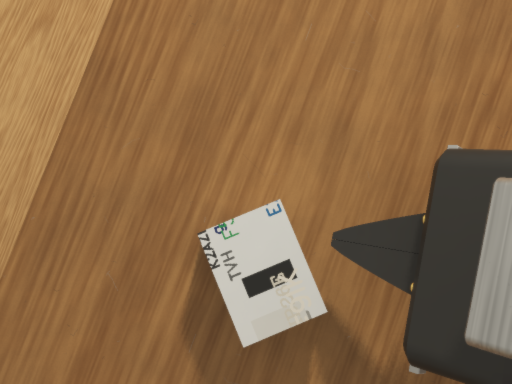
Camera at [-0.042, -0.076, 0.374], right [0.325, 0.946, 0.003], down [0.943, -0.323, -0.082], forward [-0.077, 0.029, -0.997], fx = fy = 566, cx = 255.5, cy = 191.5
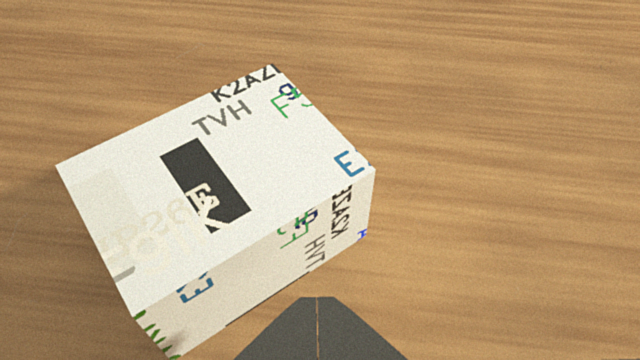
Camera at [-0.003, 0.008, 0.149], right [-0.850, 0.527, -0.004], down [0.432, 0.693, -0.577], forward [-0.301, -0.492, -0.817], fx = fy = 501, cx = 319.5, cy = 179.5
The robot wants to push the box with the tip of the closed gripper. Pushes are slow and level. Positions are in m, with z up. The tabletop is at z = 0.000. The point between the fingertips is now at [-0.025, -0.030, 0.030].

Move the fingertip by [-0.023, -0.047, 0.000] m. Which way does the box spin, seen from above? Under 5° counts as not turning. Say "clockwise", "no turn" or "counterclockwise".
counterclockwise

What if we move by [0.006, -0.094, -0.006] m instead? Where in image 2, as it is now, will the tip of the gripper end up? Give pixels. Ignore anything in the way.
[158, 105]

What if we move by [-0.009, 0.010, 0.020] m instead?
[376, 298]

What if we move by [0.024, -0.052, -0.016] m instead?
[163, 232]

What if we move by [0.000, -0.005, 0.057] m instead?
[296, 157]
